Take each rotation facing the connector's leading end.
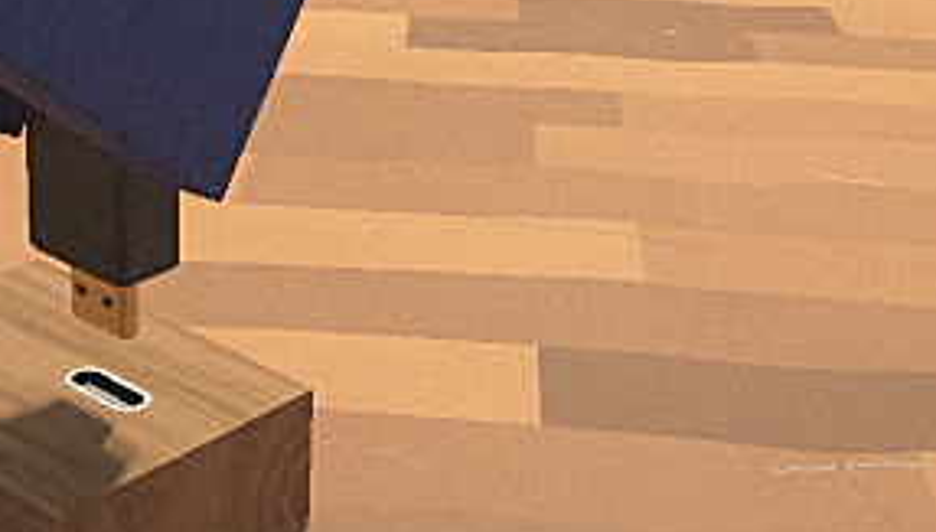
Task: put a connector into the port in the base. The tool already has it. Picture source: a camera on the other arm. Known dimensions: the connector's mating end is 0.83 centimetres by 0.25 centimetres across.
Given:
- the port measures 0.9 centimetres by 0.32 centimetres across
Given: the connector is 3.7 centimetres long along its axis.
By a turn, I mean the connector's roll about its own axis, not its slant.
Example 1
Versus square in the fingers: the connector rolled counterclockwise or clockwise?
Counterclockwise
